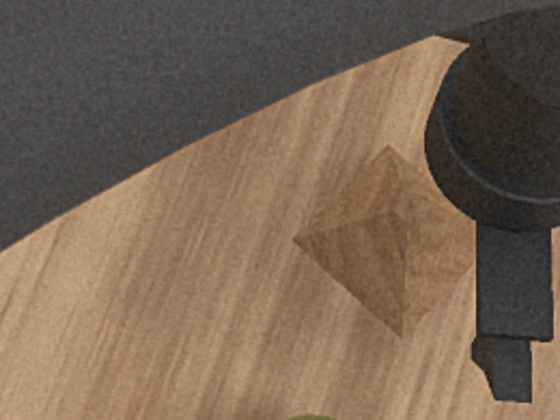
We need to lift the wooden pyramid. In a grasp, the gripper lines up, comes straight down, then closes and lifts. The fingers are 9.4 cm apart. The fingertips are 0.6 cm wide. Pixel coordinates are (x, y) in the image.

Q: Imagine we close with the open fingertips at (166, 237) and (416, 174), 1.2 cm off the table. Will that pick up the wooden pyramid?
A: No
